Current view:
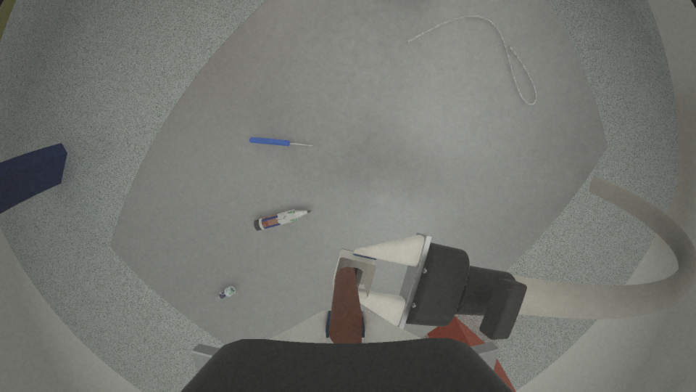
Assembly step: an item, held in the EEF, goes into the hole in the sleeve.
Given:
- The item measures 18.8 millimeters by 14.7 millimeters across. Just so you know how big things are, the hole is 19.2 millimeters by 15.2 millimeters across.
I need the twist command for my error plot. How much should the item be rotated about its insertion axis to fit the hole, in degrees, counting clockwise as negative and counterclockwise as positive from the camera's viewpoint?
-15°

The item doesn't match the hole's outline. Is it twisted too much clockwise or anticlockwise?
anticlockwise

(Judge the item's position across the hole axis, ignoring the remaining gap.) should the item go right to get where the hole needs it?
yes

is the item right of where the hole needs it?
no

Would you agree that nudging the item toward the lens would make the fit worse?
Yes

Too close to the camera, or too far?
Too close.
